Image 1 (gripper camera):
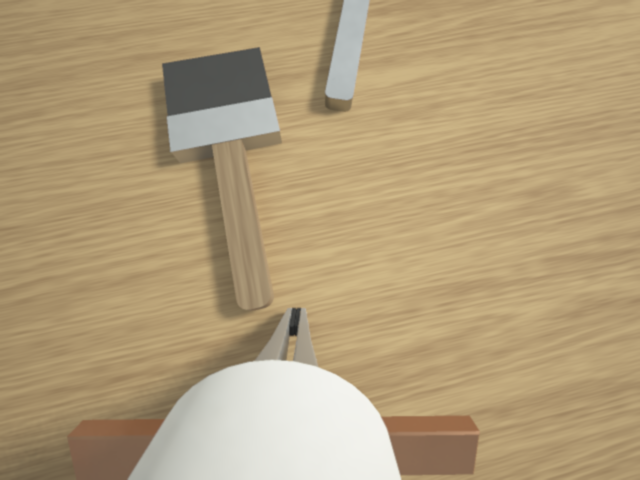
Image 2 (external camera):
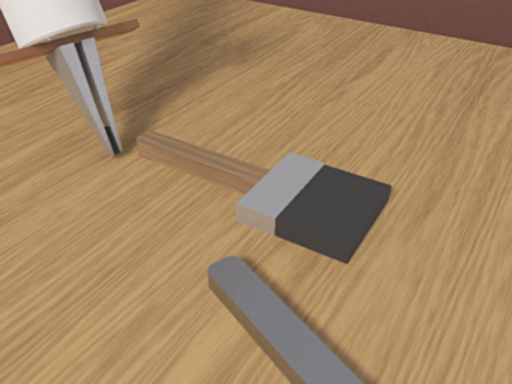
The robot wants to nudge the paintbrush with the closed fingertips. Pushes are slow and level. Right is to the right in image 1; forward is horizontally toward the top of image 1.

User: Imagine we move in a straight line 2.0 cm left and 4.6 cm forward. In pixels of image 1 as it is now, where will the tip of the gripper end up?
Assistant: (264, 230)

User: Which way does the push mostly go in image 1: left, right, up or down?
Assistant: up

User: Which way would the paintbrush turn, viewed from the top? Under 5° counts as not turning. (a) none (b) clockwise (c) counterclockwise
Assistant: a
